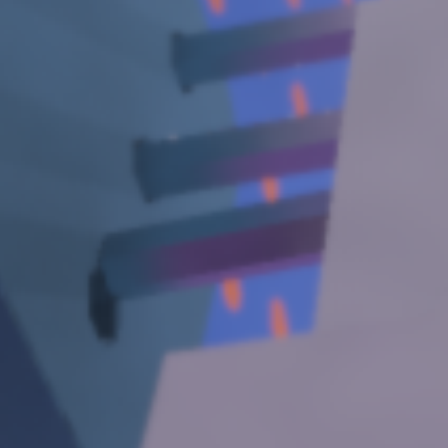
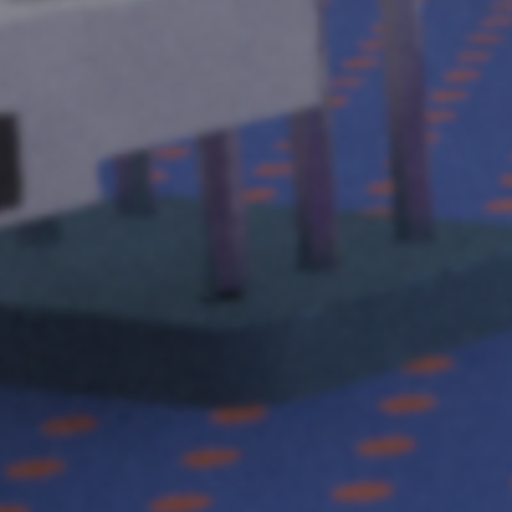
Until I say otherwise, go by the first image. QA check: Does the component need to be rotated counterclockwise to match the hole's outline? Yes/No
Yes

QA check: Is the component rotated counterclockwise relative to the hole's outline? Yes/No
No

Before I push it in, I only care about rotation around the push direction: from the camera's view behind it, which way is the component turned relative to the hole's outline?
Clockwise

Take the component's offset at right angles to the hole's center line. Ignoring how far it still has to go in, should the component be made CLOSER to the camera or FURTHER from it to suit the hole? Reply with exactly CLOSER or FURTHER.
CLOSER

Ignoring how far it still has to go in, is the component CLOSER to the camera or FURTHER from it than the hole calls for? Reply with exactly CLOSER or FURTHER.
FURTHER

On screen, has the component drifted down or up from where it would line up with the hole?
Up

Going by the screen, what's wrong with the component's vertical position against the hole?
It's high

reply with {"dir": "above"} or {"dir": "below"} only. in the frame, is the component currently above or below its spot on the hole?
{"dir": "above"}

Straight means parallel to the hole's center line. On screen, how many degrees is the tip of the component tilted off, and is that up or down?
1.8°, down
